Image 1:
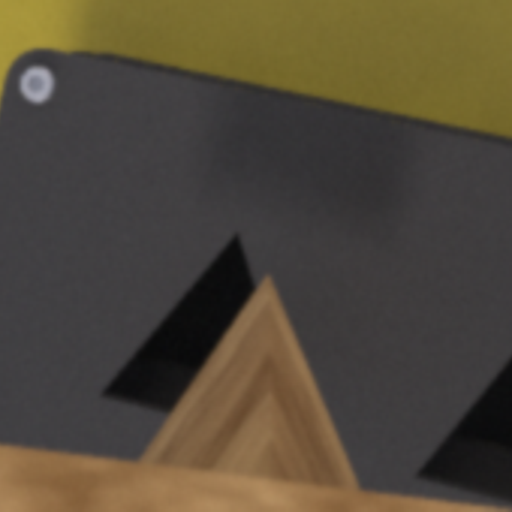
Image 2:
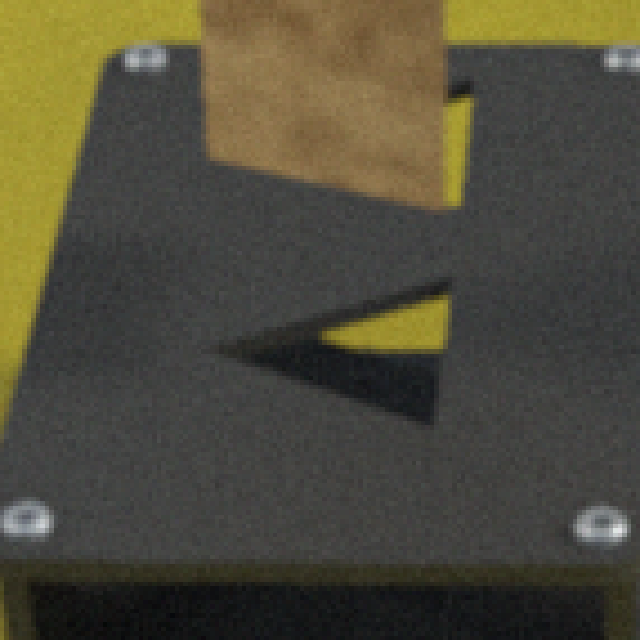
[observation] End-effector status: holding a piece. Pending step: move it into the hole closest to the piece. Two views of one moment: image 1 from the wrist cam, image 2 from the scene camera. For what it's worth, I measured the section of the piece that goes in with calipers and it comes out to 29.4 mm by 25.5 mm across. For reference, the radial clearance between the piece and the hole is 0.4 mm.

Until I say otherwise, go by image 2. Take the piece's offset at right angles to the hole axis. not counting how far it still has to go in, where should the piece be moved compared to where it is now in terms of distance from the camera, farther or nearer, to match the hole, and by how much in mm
nearer, 8.0 mm
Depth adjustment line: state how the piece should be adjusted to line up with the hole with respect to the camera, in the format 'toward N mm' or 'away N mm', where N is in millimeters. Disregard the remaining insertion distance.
toward 8.0 mm
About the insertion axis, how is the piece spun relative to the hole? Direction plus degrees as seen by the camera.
CCW 5°
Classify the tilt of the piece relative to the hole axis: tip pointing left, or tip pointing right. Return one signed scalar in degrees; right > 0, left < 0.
-2
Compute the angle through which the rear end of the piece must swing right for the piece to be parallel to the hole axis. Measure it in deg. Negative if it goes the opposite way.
-2
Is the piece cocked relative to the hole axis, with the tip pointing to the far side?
No
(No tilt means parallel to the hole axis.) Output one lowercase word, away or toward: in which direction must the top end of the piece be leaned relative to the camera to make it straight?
toward
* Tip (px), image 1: (254, 413)
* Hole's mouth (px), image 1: (213, 357)
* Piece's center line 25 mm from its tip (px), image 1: (253, 489)
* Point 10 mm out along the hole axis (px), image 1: (204, 374)
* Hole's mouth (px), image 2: (362, 349)
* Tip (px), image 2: (364, 154)
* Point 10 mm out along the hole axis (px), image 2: (358, 270)
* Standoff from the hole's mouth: 1.95 cm
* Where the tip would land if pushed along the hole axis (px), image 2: (373, 310)
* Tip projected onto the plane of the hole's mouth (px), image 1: (267, 375)
